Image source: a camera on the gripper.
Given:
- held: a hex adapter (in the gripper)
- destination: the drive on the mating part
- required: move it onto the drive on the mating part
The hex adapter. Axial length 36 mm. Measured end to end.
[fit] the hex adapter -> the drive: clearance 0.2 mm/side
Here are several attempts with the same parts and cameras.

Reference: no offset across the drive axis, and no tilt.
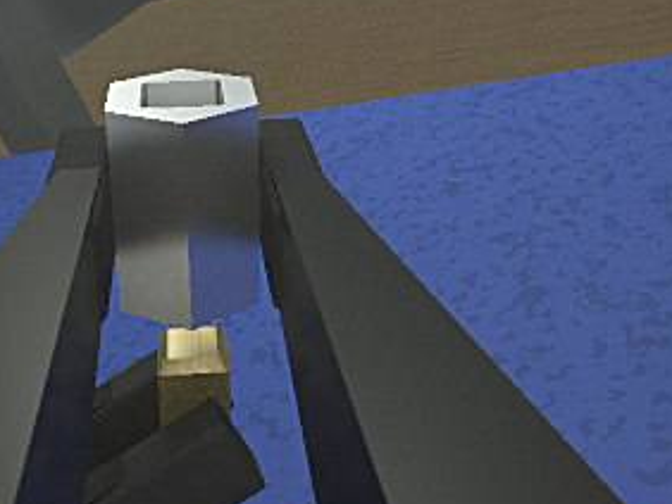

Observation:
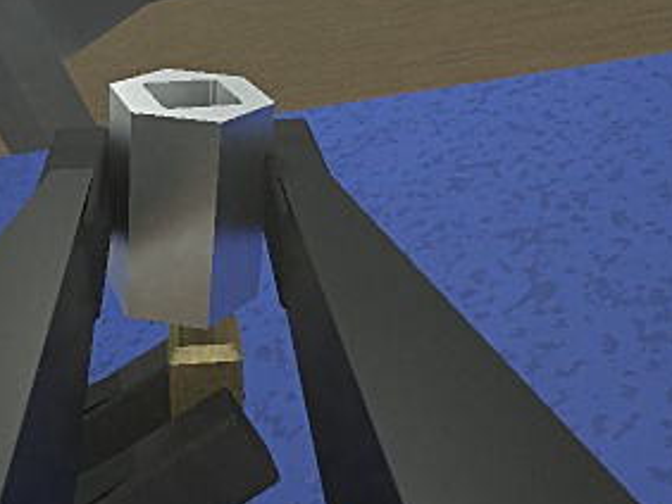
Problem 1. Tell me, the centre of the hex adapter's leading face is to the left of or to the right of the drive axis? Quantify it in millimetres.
3.6 mm left
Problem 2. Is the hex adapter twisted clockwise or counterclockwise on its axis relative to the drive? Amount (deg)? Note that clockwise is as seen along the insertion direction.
17° counterclockwise
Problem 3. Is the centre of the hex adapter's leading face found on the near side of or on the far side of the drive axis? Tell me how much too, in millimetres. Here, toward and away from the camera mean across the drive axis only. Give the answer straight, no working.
3.5 mm to the far side
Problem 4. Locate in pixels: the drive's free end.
(204, 330)
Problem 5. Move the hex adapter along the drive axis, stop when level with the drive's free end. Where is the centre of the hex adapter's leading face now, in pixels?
(183, 319)

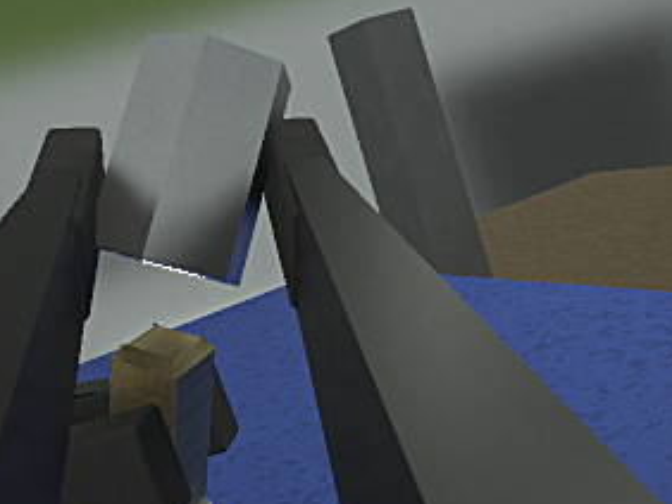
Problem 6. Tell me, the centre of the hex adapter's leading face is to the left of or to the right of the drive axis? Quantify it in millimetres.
0.6 mm left
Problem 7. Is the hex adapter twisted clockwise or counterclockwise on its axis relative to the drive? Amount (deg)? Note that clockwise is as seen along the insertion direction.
14° counterclockwise
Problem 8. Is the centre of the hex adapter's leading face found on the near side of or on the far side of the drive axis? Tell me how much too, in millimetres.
2.1 mm to the far side
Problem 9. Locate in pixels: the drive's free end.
(164, 341)
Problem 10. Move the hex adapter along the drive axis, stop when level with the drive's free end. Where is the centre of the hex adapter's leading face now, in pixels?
(160, 335)

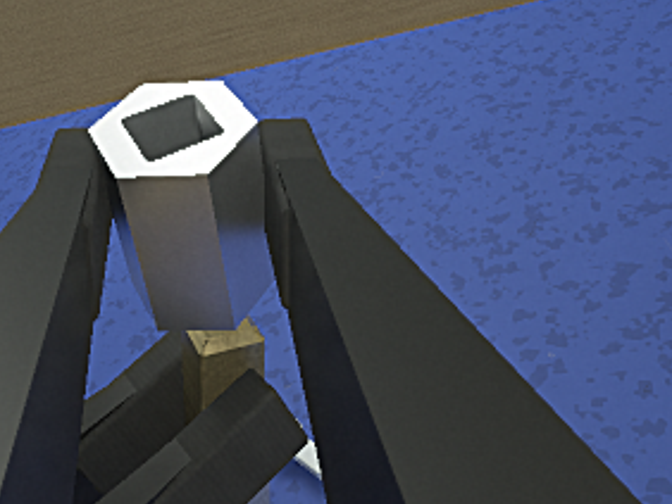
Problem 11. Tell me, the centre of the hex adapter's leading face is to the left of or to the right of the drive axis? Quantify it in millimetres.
3.2 mm left
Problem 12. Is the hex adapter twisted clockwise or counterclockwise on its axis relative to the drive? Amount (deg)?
4° counterclockwise
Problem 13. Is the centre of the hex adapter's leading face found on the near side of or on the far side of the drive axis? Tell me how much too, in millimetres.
0.1 mm to the near side
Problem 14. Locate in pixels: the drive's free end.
(221, 319)
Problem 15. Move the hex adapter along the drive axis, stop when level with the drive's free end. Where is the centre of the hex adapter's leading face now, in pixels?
(204, 320)

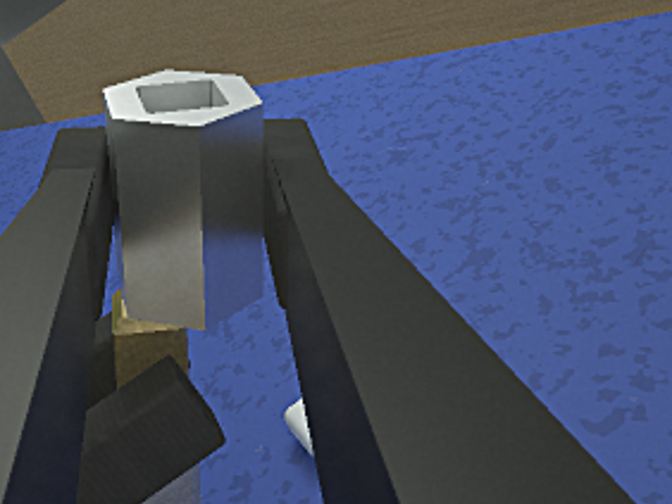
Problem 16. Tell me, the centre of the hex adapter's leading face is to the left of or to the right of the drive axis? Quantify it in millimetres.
7.3 mm right
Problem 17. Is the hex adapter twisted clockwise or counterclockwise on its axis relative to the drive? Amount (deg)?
6° counterclockwise
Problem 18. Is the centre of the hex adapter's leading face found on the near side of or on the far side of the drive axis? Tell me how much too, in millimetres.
0.1 mm to the far side
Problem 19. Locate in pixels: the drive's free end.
(147, 300)
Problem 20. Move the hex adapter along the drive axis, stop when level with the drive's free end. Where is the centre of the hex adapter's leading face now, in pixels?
(189, 297)

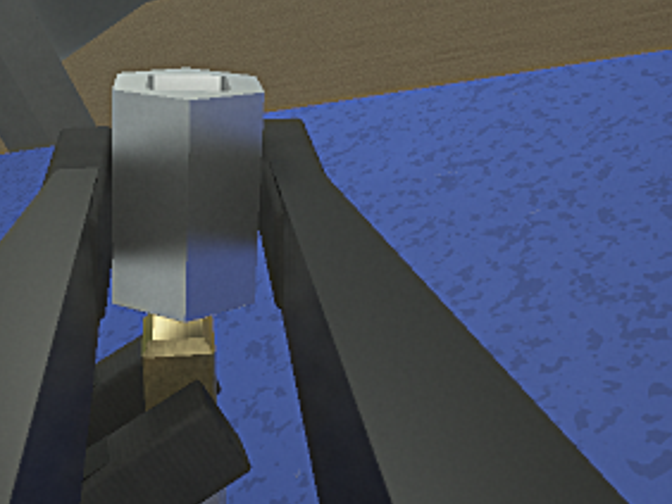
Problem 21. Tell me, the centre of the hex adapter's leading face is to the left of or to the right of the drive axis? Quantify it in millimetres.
1.3 mm right
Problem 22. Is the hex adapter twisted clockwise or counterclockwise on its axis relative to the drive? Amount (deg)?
0°
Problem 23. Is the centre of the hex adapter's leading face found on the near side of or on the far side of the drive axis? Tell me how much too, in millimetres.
2.2 mm to the near side
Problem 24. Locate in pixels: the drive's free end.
(177, 324)
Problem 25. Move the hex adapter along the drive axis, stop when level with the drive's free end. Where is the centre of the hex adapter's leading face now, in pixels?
(185, 330)

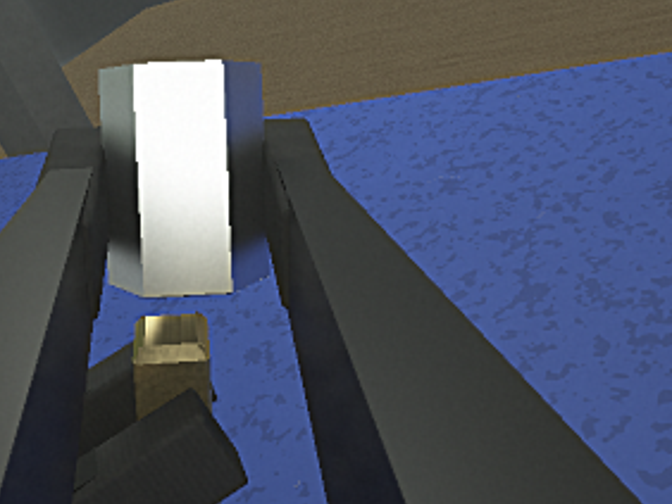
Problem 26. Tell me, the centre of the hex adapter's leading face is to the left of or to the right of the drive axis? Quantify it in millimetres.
3.5 mm right
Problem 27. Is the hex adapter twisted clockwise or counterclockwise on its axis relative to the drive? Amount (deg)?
28° counterclockwise
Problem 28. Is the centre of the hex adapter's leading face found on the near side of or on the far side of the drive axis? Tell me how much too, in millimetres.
0.5 mm to the far side
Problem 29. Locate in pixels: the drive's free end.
(170, 329)
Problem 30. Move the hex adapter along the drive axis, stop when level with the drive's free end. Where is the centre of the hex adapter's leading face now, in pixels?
(191, 326)

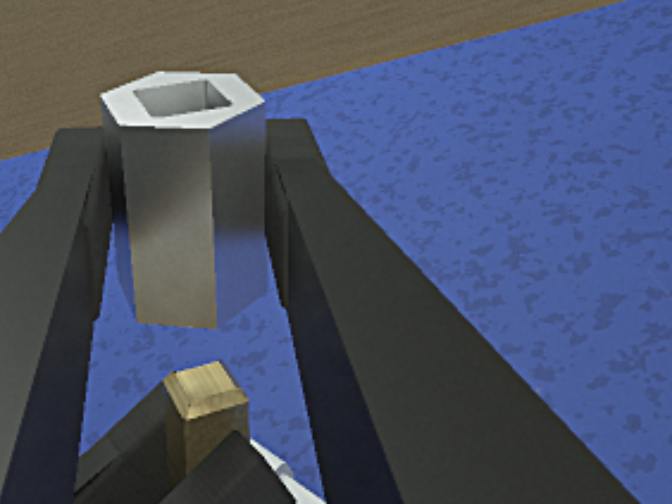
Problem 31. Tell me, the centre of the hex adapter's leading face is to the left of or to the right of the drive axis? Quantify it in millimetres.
1.5 mm left
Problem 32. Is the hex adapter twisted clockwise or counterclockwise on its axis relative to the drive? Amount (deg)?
2° clockwise
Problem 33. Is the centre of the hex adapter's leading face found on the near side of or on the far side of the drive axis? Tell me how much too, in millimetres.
0.8 mm to the far side
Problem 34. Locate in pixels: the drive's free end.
(204, 380)
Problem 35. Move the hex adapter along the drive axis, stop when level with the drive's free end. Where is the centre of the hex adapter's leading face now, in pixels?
(196, 378)
